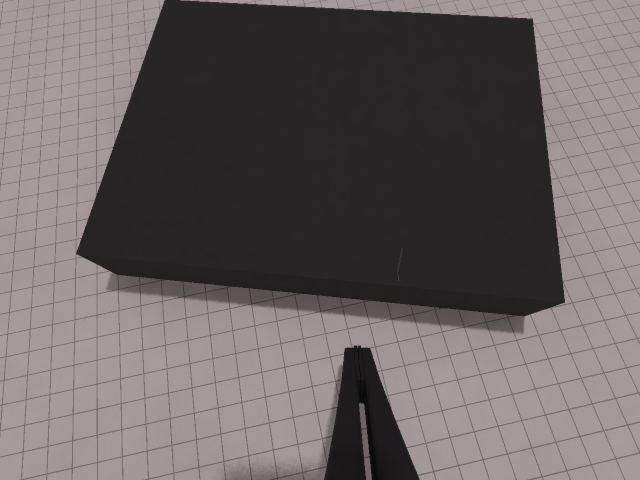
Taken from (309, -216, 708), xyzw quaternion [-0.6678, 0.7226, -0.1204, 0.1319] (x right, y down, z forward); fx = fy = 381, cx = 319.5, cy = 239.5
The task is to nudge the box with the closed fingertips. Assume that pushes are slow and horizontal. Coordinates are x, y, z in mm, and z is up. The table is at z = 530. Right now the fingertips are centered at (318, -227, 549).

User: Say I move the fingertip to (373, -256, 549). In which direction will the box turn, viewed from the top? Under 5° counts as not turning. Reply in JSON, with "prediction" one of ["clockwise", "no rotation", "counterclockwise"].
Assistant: {"prediction": "counterclockwise"}
